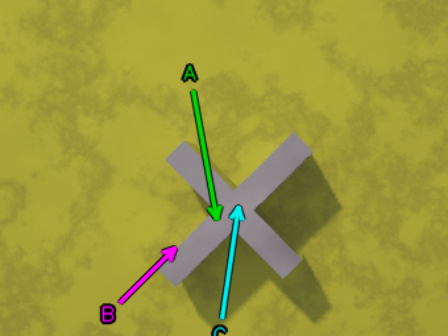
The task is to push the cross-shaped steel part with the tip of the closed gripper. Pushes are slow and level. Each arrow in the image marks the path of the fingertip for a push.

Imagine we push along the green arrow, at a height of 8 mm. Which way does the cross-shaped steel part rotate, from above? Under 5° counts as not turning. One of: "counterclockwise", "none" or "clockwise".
counterclockwise
